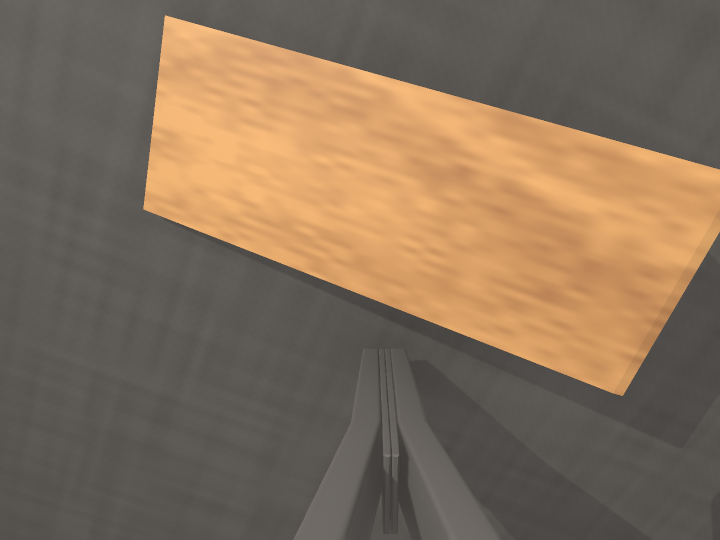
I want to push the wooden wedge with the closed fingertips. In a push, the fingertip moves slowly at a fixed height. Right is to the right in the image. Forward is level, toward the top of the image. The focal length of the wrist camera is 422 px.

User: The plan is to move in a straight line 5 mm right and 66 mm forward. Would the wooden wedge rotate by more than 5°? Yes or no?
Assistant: Yes
